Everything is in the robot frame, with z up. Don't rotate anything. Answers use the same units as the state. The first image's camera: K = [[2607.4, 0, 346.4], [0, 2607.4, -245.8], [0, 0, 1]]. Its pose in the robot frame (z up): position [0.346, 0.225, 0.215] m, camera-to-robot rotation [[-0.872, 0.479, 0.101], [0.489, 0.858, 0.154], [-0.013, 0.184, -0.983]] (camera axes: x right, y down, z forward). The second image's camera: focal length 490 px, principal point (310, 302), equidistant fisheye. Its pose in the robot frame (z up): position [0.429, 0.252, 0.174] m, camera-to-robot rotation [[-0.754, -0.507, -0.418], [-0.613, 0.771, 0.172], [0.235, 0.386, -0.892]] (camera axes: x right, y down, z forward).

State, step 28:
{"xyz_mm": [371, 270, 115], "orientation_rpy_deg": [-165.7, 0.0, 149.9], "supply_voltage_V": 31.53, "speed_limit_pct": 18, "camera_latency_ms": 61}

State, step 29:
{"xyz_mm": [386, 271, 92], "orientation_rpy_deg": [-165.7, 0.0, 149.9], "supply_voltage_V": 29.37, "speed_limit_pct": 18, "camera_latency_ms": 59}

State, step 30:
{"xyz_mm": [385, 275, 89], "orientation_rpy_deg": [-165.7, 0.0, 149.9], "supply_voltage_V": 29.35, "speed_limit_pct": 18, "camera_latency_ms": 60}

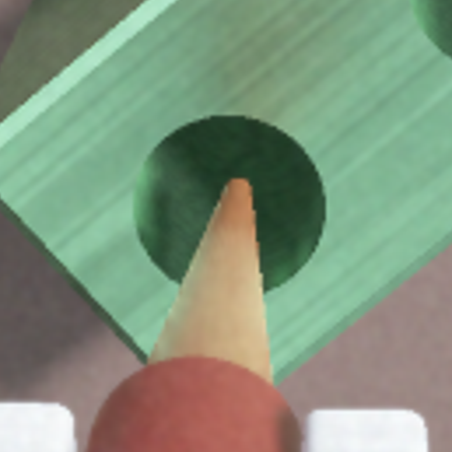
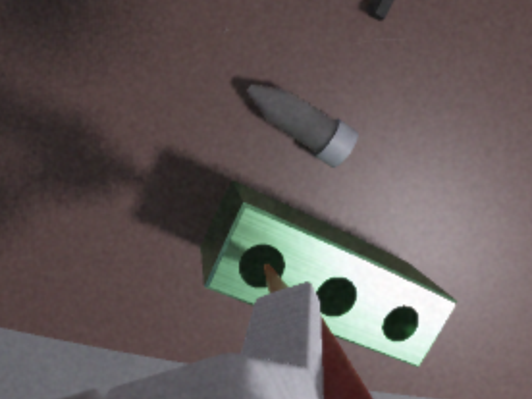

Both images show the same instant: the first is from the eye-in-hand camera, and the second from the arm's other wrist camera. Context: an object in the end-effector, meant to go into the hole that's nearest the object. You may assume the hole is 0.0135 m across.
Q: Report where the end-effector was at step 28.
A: [371, 270, 115]
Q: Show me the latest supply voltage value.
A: 29.35 V
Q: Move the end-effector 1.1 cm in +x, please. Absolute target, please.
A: [396, 275, 89]
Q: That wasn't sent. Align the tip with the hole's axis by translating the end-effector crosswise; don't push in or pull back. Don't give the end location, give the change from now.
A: [1, 1, 0]
